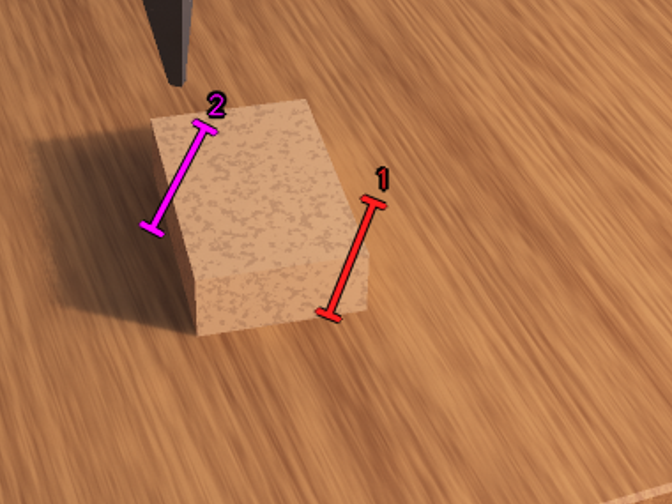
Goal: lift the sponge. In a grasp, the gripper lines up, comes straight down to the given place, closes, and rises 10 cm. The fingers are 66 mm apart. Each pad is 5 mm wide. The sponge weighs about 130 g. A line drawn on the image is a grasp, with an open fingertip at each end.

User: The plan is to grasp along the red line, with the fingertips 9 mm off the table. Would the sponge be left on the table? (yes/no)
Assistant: yes
